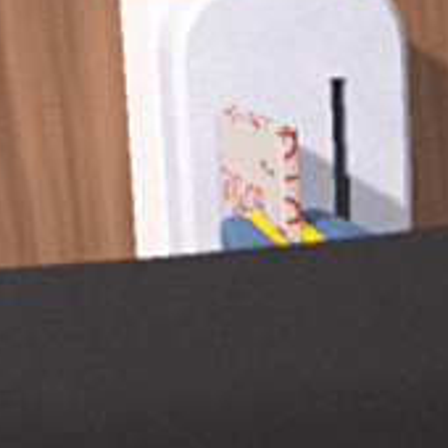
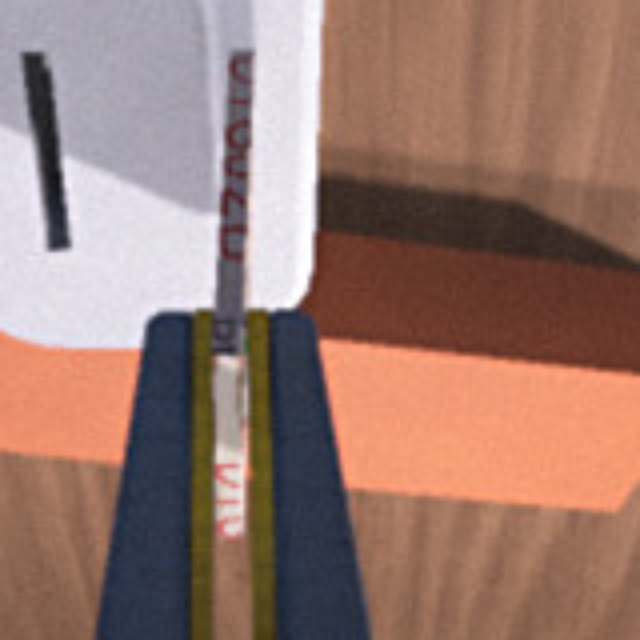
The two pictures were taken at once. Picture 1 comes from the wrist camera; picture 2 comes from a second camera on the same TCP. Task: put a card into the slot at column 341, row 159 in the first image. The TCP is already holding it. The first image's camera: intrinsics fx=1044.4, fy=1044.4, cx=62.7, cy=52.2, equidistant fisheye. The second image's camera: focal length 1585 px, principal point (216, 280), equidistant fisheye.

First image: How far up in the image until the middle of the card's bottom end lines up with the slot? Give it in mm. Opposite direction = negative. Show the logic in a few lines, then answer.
Leading end at (229, 188), slot at (341, 159)
Gap along the axis ≈ 2.1 mm
Pushed straight in, it lands at (226, 185)
Its miss has a component of 23.7 px down in the image
Scale that way ≈ 6.71 px/mm
Offset = 23.7 / 6.71 = 3.5 mm
Final answer: 3.5

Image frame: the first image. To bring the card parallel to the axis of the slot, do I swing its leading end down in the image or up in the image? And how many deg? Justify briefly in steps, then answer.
Leading end at (229, 188)
30 mm back along its center line: (288, 230)
If it were straight, that would be at (277, 239)
The difference has a component of 8.0 px up in the image
At about 8.37 px/mm, that's 8.0 / 8.37 = 1.0 mm
Its back end leans asin(1.0 / 30) = 2° that way, so its leading end points down in the image
Final answer: Up, 2°

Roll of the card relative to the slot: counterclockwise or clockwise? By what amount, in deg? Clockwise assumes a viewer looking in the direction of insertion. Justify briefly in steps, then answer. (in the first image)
Across its leading end, its midline runs from (224, 105) to (233, 269)
Matched to the slot, that would run from (224, 105) to (233, 269)
So it's rolled about 0°
Final answer: 0°

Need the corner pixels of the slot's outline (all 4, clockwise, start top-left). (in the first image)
(329, 78), (346, 77), (351, 238), (335, 240)

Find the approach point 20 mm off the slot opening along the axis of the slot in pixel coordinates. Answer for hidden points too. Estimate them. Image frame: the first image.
(385, 185)

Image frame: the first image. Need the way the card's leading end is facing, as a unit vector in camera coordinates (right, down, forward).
[-0.07, -0.04, 1.00]

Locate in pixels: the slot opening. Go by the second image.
(47, 157)

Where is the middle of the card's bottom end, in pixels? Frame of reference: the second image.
(242, 152)

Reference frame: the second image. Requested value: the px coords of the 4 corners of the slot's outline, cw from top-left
(20, 52), (49, 52), (72, 250), (46, 251)

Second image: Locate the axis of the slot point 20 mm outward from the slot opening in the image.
(30, 326)

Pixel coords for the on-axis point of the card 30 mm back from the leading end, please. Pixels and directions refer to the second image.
(228, 432)

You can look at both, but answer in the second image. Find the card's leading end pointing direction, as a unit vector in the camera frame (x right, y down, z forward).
[0.05, -0.76, 0.65]

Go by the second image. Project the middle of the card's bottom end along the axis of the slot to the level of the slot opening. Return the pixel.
(242, 135)
